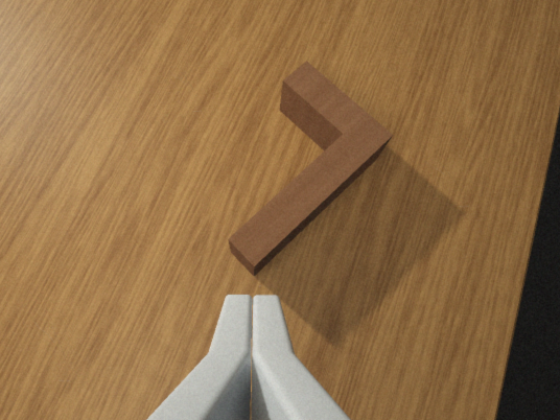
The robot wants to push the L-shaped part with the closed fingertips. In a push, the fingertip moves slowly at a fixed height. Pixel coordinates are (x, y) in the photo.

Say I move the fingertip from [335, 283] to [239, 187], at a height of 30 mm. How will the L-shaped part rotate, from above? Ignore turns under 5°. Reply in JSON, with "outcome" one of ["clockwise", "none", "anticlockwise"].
{"outcome": "clockwise"}
